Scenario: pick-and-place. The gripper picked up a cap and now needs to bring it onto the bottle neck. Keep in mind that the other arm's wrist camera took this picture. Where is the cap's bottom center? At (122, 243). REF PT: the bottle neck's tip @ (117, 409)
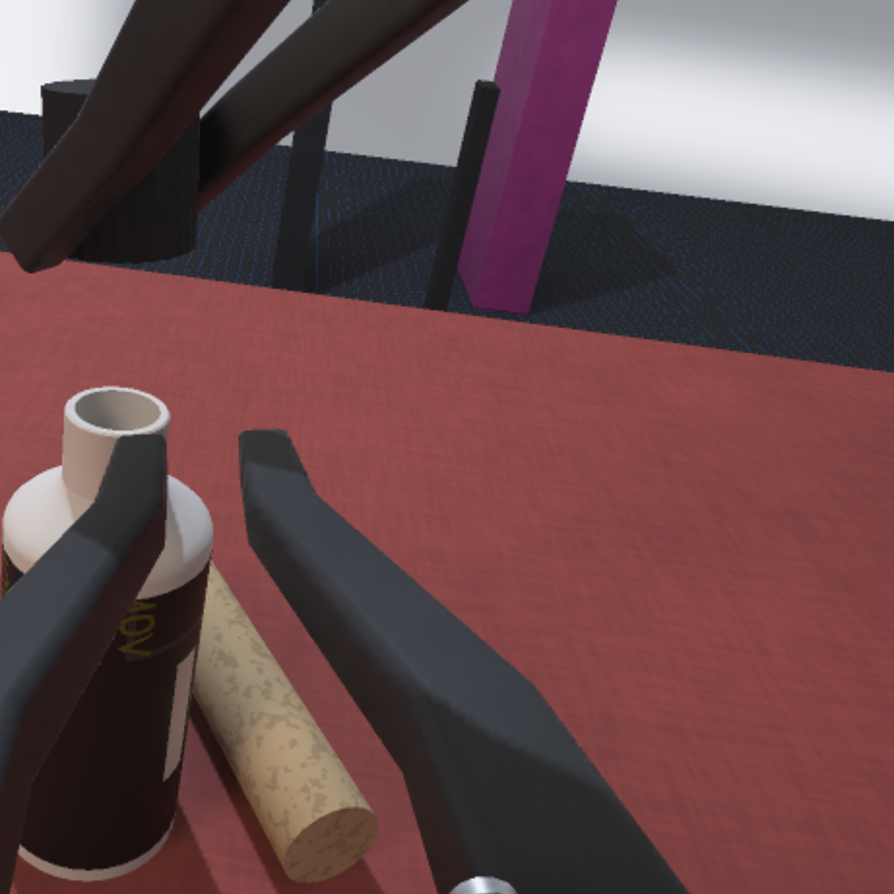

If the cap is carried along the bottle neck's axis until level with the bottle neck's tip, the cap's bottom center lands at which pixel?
(109, 417)
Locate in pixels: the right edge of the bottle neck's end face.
(167, 413)
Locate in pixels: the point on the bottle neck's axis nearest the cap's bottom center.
(130, 237)
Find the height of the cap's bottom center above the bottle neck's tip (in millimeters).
35.9 mm
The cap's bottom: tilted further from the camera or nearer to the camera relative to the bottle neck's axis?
Nearer
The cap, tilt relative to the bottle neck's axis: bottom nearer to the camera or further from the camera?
Nearer
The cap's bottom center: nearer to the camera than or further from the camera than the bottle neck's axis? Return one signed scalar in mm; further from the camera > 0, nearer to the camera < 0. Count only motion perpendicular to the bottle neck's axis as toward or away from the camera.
-3.7
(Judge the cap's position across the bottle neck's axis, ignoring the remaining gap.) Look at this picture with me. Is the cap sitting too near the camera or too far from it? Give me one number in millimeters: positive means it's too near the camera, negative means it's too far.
+3.7 mm
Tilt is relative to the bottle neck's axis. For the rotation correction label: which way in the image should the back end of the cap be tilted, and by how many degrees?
Right, 4.5°
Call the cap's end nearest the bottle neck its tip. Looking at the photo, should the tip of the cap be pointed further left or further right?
It should be pointed further left.
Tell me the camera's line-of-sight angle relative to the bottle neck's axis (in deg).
62.4 degrees
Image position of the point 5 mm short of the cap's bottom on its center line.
(121, 215)
